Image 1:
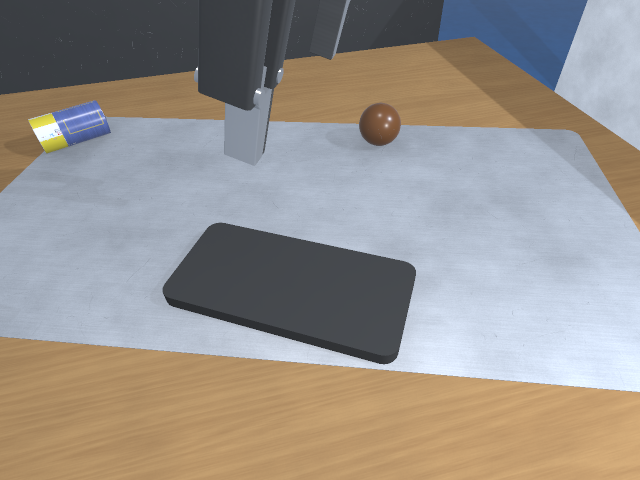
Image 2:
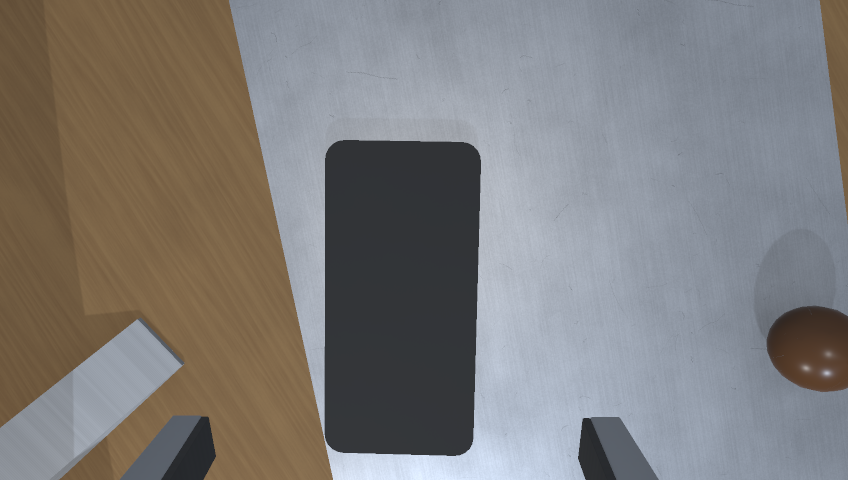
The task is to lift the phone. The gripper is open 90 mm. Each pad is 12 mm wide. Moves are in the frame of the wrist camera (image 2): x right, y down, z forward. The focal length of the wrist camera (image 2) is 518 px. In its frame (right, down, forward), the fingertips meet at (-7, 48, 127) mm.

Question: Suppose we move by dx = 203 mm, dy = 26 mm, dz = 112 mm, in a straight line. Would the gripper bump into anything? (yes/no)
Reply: no

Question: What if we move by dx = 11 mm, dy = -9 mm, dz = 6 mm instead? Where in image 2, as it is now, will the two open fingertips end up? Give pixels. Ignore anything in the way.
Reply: (265, 394) and (617, 395)

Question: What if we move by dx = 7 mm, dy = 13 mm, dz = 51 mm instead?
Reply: (292, 417) and (554, 418)

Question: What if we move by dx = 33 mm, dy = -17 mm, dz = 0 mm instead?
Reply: (346, 368) and (714, 369)
